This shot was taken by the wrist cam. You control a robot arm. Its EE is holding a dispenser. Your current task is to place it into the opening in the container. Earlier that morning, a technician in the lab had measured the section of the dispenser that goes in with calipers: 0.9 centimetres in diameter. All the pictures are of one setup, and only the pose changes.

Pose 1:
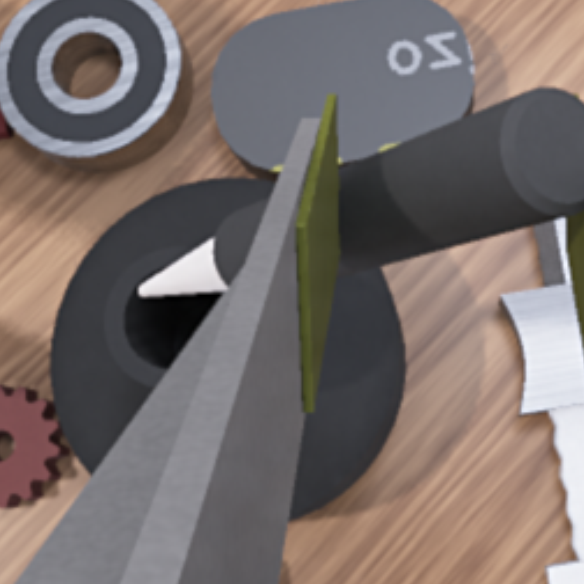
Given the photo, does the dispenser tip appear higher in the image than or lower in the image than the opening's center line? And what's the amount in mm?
3 mm higher
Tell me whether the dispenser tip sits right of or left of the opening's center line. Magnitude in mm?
3 mm left
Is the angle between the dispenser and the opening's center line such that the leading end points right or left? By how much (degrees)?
31 degrees left
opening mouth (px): (174, 317)

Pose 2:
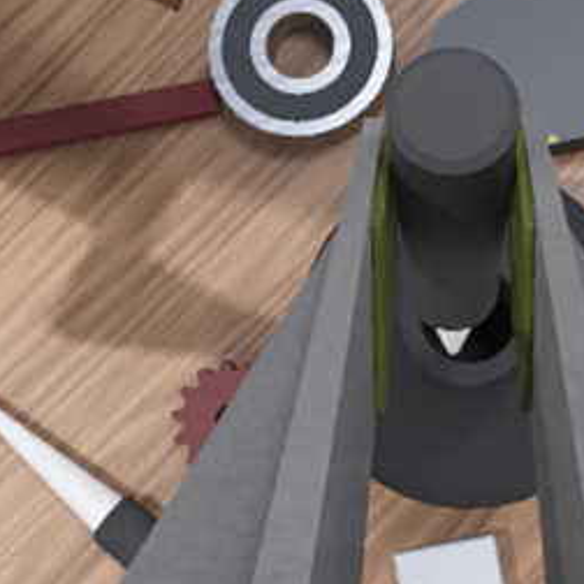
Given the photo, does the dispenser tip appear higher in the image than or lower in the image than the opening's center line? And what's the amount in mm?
6 mm lower
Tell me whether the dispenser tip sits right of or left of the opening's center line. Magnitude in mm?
3 mm left
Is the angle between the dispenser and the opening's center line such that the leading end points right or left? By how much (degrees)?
1 degree left
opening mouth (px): (468, 312)

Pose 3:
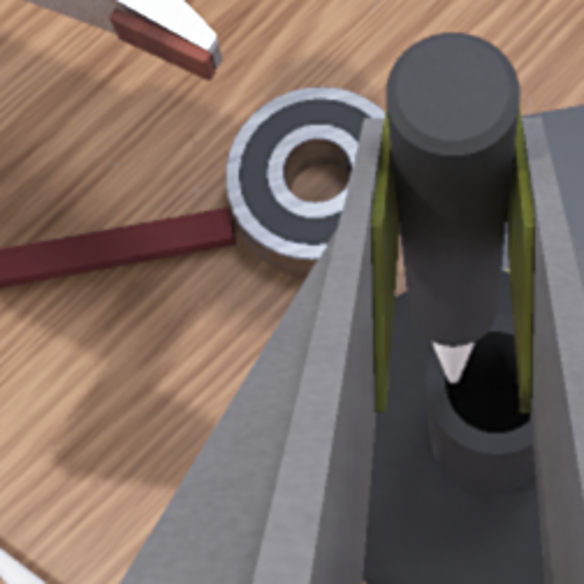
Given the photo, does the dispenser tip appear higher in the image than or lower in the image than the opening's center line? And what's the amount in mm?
0 mm
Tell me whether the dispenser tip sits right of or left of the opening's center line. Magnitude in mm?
7 mm left
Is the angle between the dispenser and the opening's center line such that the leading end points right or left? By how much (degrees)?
0 degrees
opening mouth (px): (495, 381)

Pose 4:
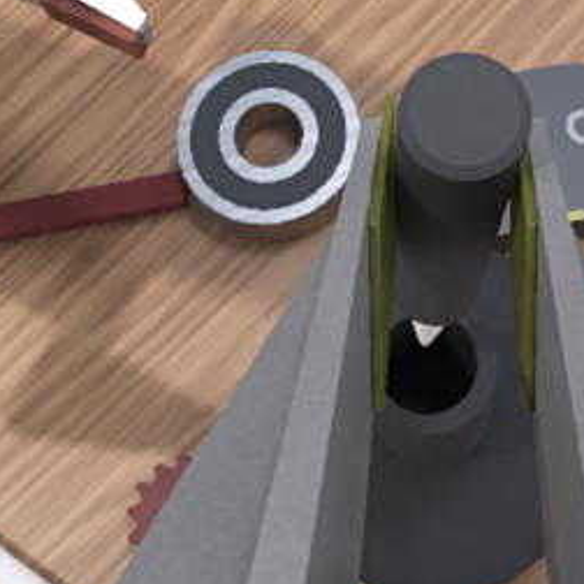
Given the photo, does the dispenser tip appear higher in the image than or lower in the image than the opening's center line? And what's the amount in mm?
3 mm higher
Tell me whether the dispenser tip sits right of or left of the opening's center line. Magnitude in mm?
0 mm
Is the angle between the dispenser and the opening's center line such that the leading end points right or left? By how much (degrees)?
3 degrees left
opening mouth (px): (427, 362)

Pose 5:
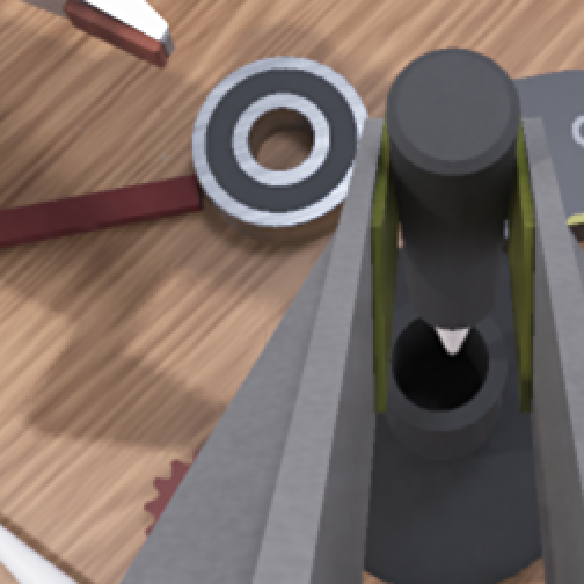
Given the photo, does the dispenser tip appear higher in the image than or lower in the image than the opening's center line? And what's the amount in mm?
1 mm higher
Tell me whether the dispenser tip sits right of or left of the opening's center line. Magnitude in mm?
2 mm right
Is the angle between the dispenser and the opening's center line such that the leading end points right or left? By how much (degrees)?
0 degrees
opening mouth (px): (440, 361)
